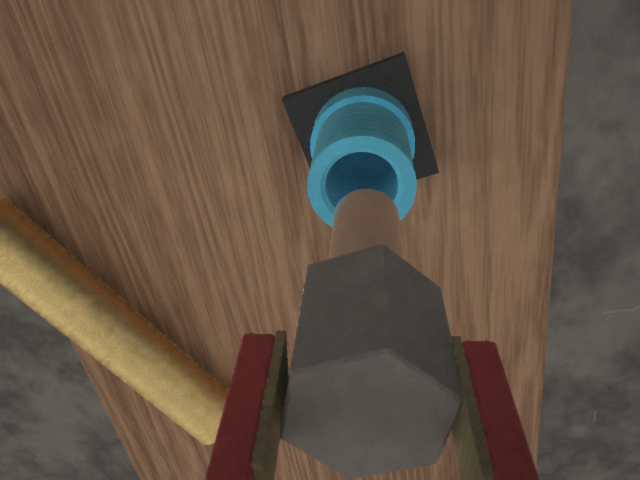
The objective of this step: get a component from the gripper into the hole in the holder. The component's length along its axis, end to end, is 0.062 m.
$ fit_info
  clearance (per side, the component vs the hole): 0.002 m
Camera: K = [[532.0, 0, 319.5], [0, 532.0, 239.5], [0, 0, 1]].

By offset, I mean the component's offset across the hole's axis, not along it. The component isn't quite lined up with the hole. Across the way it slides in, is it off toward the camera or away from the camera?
toward
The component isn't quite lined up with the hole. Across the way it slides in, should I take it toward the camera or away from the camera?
away
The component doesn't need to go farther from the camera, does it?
Yes, it does.
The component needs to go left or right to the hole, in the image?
Left
